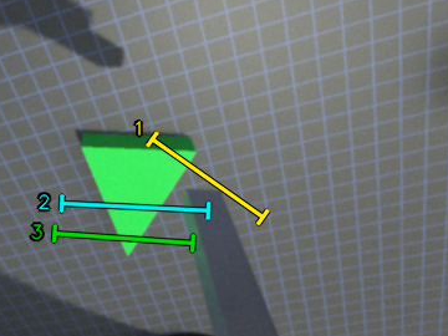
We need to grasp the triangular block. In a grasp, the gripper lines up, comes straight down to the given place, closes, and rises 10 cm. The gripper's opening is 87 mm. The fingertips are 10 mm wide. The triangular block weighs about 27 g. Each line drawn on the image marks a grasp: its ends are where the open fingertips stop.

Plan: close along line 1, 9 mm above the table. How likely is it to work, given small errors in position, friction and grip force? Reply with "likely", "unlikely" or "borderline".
unlikely
